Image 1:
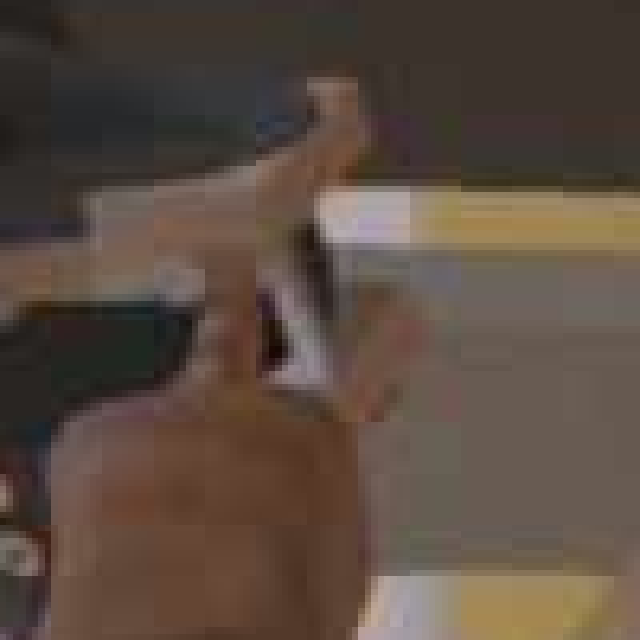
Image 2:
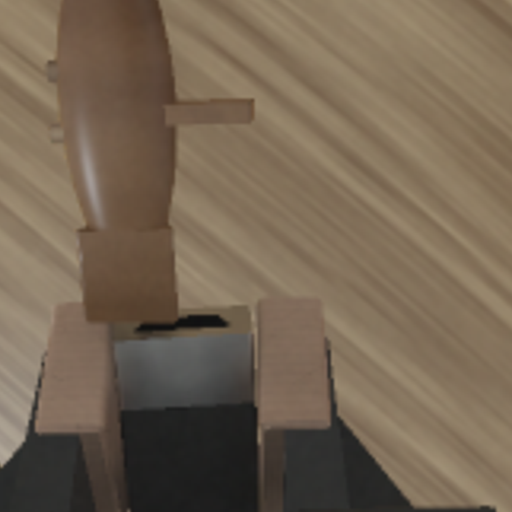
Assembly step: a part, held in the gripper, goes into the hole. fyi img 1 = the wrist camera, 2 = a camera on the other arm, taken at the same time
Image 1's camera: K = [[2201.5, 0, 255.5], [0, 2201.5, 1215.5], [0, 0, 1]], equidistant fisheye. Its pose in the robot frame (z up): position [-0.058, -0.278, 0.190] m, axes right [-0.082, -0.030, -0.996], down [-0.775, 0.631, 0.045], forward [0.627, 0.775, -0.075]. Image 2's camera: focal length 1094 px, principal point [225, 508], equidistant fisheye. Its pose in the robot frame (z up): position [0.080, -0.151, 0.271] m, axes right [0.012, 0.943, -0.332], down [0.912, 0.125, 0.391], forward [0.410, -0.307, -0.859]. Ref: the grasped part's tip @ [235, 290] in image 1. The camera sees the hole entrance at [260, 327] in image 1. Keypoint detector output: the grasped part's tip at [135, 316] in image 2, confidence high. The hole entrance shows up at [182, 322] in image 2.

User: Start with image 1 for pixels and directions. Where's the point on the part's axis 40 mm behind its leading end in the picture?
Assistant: [210, 554]
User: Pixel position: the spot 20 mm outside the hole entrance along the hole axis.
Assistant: [251, 448]
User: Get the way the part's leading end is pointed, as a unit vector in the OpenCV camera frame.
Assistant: [0.04, -0.77, 0.63]
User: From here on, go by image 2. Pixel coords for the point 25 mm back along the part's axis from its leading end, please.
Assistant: [113, 64]
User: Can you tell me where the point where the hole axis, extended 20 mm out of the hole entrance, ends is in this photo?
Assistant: [168, 124]
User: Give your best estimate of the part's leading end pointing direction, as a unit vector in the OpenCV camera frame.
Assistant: [0.05, 0.86, 0.51]
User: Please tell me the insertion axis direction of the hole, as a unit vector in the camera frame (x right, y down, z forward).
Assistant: [0.05, 0.86, 0.51]
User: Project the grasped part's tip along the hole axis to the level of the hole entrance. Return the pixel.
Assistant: [136, 327]
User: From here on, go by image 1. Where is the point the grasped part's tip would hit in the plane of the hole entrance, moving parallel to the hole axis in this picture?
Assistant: [236, 283]
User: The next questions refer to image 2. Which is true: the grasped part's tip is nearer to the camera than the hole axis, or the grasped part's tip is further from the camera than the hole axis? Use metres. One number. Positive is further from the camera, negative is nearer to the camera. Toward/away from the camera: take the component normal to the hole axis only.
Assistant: 0.000
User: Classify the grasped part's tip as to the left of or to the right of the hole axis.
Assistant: left
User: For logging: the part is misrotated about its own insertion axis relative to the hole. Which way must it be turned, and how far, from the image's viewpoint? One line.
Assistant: counterclockwise 10 degrees
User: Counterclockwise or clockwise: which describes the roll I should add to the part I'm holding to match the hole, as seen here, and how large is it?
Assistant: Counterclockwise, 10°.
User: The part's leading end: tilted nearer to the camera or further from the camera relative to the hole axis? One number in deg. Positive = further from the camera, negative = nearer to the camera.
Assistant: 0
